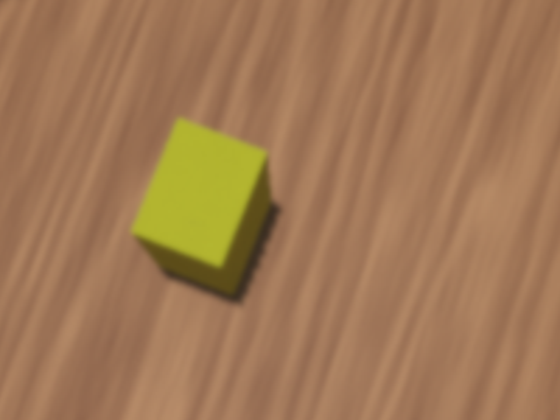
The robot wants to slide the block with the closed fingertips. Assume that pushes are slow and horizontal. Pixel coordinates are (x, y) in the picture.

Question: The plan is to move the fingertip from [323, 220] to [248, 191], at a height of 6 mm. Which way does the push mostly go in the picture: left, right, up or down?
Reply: left

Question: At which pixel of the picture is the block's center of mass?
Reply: [208, 214]

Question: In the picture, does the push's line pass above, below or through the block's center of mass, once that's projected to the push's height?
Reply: Above it

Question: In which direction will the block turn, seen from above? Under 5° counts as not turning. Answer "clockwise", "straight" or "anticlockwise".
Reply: anticlockwise
